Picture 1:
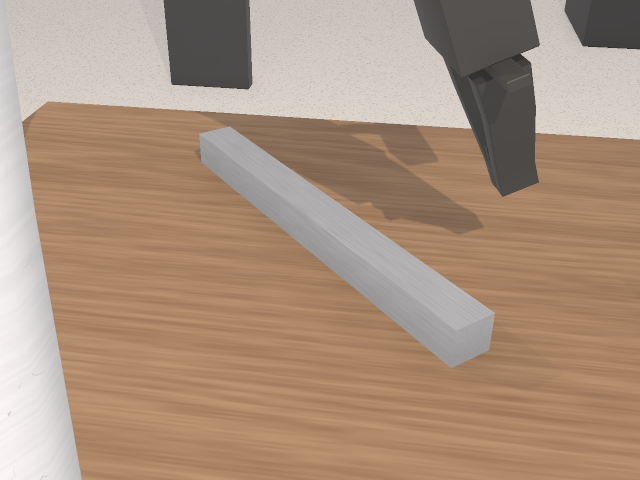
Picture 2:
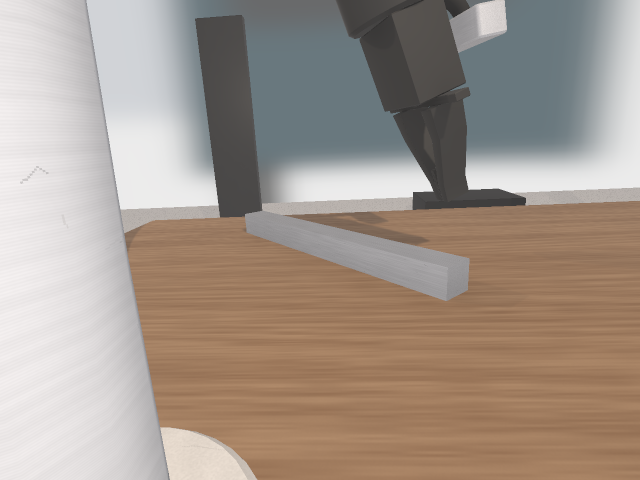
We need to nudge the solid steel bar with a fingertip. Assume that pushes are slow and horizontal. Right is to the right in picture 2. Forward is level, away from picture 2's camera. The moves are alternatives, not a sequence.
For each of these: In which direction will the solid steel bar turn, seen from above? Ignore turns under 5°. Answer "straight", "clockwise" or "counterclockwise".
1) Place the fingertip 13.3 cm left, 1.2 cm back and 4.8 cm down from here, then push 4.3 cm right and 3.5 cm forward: counterclockwise
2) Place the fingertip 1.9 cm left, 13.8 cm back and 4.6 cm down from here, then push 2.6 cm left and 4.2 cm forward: straight
